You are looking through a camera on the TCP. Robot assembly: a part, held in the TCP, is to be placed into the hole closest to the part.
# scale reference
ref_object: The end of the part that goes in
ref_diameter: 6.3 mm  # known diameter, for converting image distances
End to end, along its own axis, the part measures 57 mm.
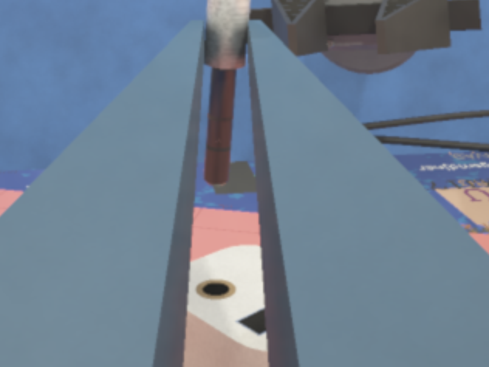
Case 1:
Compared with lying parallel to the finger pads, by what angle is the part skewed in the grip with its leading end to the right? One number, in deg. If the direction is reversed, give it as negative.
-4.1
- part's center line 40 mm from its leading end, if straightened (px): (216, 20)
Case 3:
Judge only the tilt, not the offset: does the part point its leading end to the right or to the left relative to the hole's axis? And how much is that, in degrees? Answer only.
left, 3.8°
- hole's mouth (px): (215, 289)
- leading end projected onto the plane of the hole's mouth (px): (215, 289)
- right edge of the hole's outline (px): (229, 289)
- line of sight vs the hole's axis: 63.6°
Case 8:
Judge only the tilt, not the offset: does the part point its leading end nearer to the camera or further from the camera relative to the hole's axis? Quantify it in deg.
further, 4.4°
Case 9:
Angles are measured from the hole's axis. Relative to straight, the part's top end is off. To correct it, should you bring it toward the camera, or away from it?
away
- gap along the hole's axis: 26.4 mm
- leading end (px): (215, 182)
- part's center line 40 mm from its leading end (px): (227, 22)
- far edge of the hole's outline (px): (215, 282)
